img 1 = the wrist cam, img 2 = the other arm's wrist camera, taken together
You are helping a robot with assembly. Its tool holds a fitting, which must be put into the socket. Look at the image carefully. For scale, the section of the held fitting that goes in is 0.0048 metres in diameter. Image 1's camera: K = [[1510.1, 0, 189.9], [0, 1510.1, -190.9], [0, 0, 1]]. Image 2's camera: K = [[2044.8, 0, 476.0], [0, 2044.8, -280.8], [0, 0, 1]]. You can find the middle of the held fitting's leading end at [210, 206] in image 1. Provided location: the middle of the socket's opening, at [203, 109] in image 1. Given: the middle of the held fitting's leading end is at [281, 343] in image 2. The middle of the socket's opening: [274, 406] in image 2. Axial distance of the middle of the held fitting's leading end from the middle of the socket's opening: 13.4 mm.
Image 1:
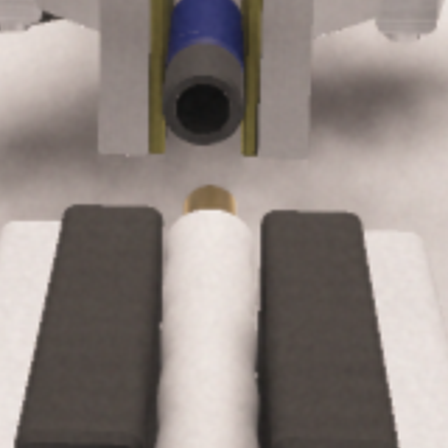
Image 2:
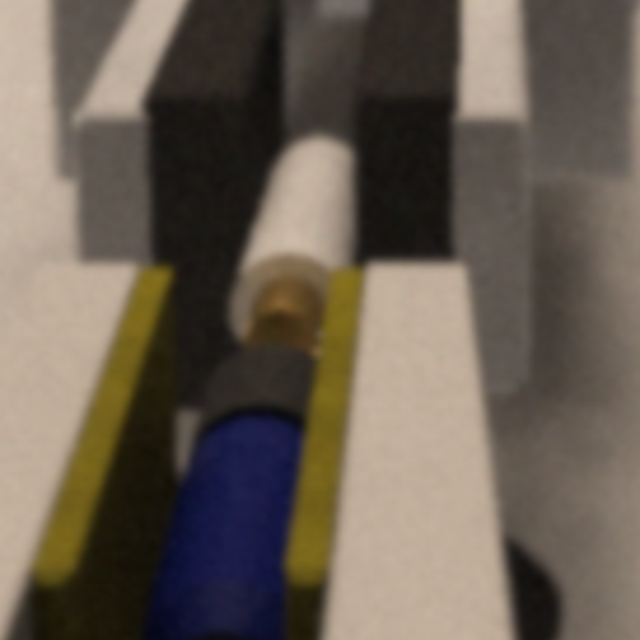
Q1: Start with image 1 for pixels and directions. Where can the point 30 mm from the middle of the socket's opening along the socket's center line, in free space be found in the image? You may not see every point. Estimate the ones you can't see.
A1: [196, 275]
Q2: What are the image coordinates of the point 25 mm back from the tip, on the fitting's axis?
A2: [207, 407]
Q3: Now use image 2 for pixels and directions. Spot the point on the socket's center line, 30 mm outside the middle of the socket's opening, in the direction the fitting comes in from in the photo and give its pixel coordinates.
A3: [315, 189]
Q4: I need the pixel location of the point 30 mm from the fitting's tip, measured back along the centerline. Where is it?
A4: [315, 198]
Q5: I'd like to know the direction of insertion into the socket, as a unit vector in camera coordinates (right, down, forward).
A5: [0.00, 0.18, -0.98]
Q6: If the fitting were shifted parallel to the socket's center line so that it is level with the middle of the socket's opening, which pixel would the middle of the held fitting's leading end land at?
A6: [258, 457]
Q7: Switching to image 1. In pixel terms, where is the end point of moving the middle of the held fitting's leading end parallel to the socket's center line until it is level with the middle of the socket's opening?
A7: [212, 139]
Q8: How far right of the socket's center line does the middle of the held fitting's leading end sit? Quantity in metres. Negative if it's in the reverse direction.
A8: 0.0010
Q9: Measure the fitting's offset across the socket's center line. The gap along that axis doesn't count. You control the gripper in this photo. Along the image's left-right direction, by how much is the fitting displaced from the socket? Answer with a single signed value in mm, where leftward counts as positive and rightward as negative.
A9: -1.0 mm
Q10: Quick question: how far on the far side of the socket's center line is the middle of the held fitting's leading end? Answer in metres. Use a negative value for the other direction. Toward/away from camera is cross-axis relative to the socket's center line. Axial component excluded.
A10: 0.0031
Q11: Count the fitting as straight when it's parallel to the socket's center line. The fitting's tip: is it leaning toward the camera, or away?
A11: toward
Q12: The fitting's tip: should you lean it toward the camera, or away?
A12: away
